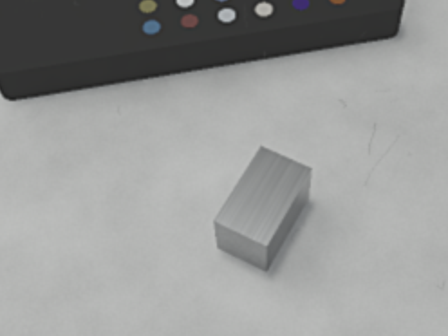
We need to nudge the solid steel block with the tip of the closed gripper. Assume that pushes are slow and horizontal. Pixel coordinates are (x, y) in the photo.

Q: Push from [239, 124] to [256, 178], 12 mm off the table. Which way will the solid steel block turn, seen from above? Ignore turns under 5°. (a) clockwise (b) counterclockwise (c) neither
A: a
